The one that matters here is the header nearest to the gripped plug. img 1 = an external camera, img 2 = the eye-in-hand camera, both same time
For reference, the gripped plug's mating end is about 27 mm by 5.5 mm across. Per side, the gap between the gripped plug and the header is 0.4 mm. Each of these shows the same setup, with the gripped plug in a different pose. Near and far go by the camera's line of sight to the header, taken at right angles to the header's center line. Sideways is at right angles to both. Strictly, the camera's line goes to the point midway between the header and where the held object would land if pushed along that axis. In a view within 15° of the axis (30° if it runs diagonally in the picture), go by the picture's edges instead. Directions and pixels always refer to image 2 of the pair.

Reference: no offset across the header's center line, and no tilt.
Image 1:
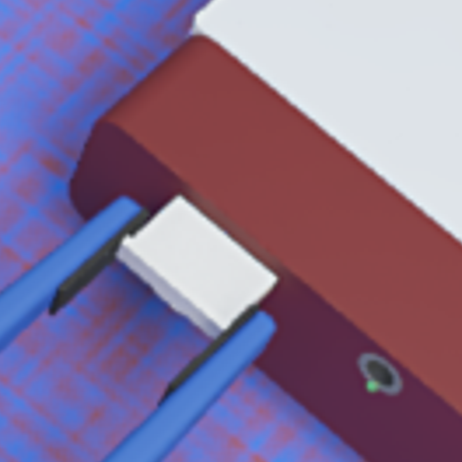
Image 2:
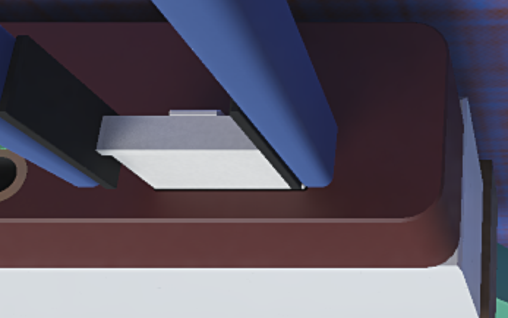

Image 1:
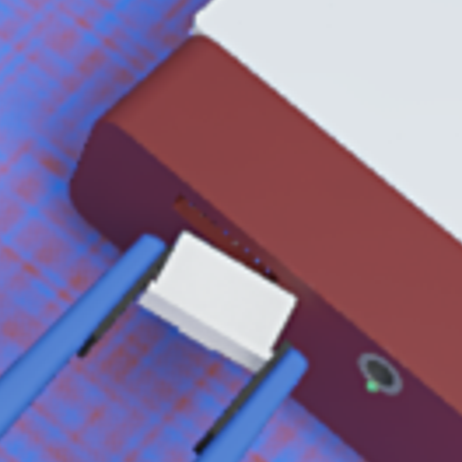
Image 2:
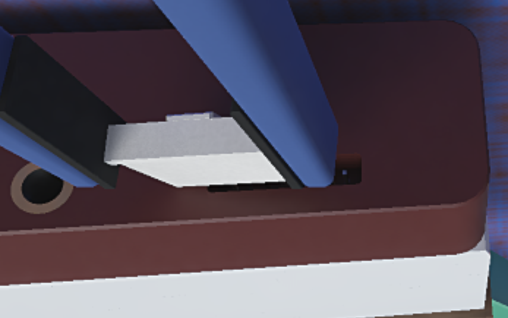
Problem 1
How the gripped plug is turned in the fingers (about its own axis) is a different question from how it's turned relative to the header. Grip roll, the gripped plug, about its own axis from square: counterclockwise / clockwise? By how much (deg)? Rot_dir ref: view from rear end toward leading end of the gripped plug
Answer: 0°
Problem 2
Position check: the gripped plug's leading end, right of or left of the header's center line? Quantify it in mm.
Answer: 6.0 mm left
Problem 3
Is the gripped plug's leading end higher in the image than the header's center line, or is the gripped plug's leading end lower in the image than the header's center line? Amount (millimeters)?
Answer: 1.2 mm lower

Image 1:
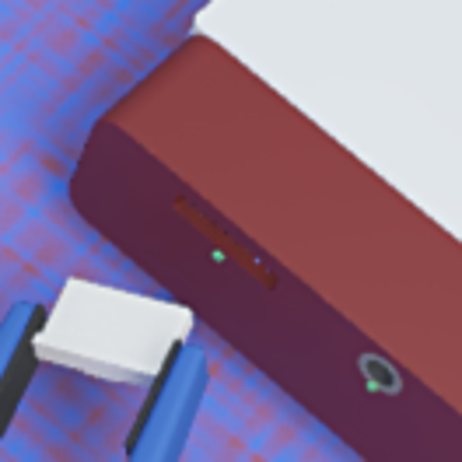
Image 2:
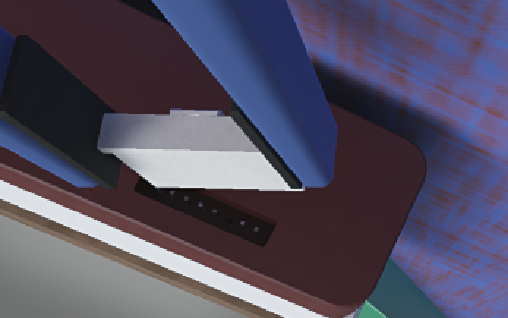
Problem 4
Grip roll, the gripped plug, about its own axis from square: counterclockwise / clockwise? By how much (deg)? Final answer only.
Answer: 2° clockwise
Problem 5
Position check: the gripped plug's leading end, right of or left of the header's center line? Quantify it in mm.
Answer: 6.3 mm right
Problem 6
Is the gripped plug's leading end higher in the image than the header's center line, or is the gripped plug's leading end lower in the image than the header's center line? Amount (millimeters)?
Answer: 1.3 mm higher

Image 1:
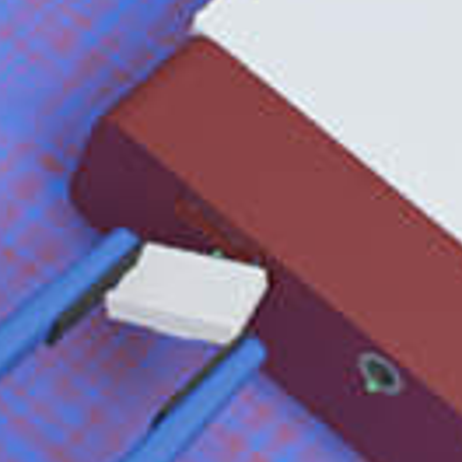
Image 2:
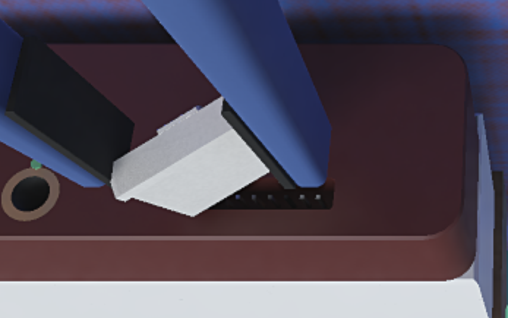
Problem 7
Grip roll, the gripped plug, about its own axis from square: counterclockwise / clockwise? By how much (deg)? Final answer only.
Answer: 27° counterclockwise
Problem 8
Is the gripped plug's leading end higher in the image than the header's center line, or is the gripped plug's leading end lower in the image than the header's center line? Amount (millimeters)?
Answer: 2.8 mm higher

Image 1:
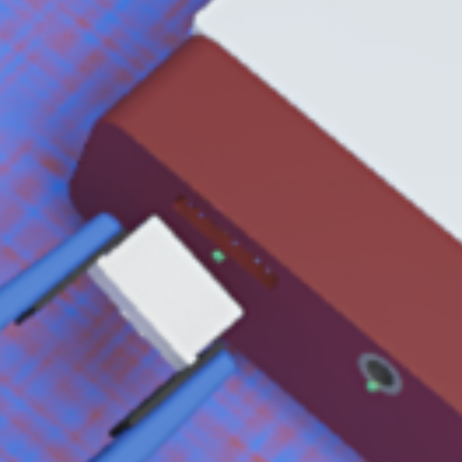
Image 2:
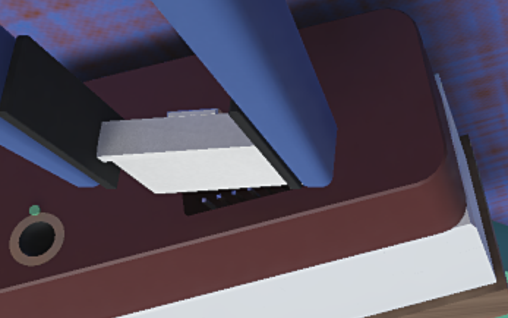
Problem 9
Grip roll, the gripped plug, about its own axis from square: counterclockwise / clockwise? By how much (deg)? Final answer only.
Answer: 4° counterclockwise
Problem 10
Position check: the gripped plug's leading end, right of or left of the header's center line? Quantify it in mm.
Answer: 0.6 mm right
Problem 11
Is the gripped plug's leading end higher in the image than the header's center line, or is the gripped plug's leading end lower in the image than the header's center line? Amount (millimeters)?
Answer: 2.3 mm lower

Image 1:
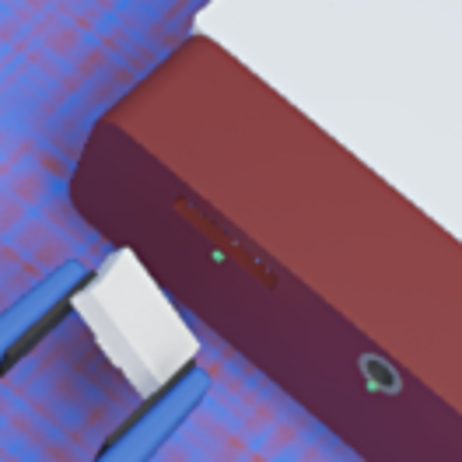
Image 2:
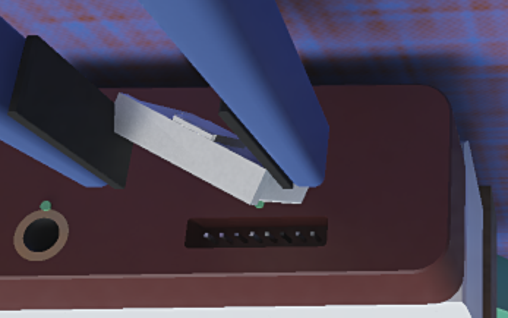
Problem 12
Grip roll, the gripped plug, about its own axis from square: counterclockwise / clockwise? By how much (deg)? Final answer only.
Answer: 26° clockwise
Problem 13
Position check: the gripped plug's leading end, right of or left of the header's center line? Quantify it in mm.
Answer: 2.7 mm right
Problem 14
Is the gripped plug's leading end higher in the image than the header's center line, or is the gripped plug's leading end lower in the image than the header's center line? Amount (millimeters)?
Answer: 9.0 mm higher
